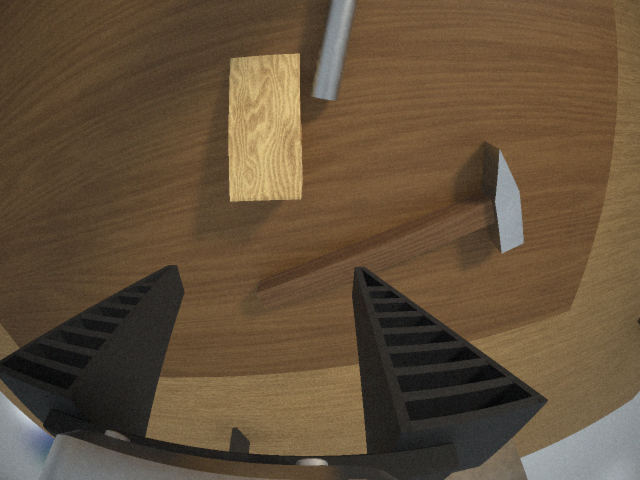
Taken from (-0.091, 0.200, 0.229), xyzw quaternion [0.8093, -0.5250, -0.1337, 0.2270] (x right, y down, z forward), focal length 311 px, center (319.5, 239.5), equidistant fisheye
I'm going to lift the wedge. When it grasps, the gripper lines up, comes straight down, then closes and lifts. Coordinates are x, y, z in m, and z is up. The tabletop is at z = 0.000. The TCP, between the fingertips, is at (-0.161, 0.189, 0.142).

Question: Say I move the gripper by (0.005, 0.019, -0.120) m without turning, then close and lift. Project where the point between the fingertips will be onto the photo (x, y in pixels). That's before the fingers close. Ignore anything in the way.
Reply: (263, 157)

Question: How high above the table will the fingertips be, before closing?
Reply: 0.023 m

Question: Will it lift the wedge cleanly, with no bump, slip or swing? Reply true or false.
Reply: true

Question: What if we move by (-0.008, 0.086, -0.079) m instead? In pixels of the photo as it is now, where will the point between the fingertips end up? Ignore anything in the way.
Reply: (146, 158)

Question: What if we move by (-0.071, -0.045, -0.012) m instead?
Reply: (304, 382)
